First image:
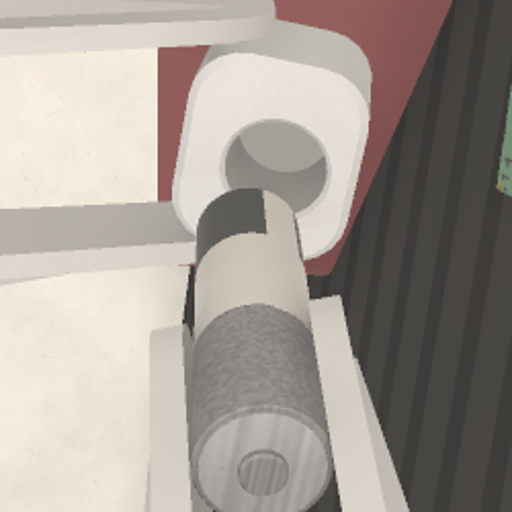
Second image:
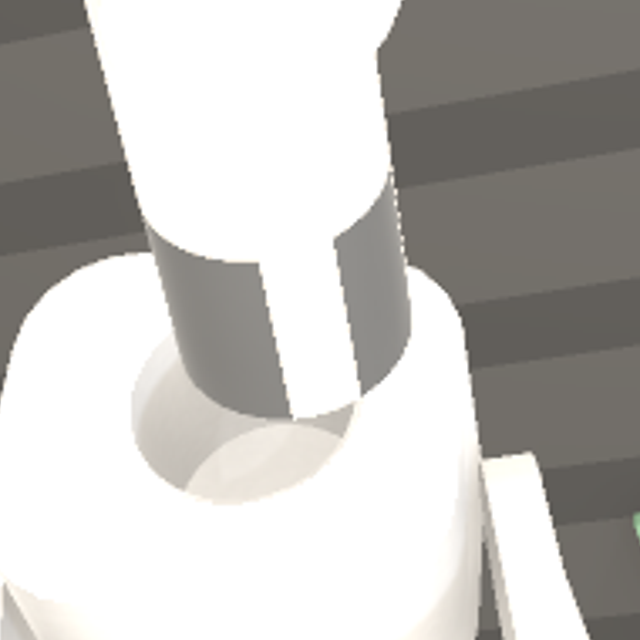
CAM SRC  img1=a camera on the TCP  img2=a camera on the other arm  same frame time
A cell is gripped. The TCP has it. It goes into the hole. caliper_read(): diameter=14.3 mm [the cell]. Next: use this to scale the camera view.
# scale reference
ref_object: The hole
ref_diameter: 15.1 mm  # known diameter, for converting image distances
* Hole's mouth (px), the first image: (275, 171)
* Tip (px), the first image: (247, 233)
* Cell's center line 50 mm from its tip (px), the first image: (263, 468)
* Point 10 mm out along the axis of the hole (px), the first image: (268, 200)
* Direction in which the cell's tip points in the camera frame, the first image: [-0.06, -0.32, 0.95]
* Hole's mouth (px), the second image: (240, 392)
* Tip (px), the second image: (296, 330)
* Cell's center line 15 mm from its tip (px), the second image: (259, 150)
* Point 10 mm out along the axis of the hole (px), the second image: (213, 306)
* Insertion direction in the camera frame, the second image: [0.12, 0.65, 0.75]
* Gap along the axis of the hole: 10.4 mm
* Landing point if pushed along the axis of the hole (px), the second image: (319, 418)
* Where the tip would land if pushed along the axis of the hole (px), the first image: (255, 201)
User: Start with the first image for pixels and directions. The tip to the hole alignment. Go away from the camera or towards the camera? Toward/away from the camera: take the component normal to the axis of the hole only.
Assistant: Towards
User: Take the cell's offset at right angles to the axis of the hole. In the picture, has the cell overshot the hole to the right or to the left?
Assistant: It has overshot to the left.
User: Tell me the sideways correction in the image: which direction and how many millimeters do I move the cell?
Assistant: Right, 1.7 mm
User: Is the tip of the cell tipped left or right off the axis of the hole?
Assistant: Left
